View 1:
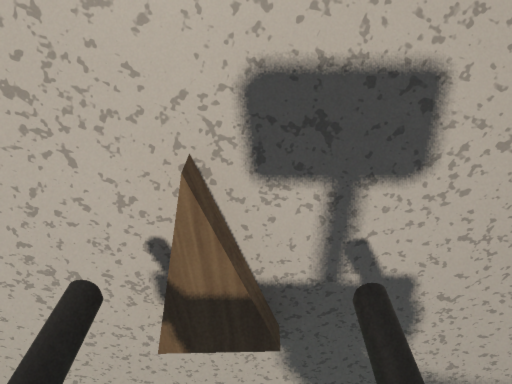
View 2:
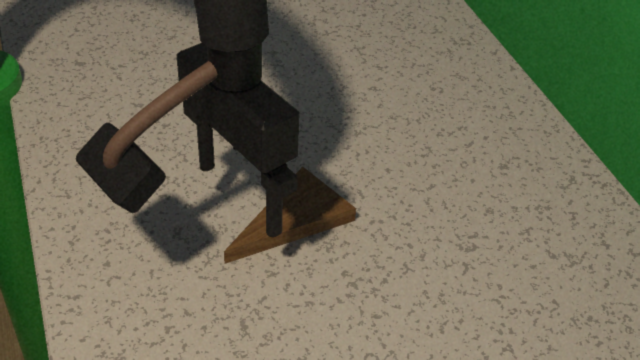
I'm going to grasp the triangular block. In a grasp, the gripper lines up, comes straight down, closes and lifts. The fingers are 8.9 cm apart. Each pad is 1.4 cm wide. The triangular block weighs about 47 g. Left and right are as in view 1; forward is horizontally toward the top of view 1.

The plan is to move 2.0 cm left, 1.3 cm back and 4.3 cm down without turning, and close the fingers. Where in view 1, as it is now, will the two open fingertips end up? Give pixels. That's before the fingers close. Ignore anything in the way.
(105, 238) and (286, 240)

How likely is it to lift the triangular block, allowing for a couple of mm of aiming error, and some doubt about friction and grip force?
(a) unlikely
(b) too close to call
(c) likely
c
